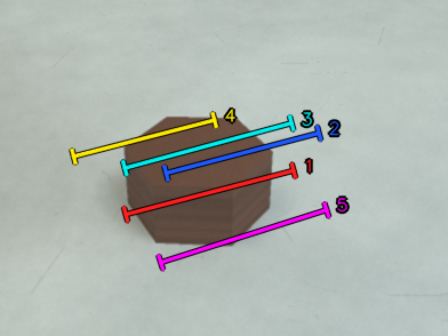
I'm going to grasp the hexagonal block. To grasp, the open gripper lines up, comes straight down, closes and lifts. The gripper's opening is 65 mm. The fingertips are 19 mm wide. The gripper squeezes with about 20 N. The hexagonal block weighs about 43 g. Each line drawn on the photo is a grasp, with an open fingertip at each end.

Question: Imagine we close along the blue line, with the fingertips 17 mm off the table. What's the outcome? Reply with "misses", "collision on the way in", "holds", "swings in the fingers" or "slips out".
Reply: collision on the way in
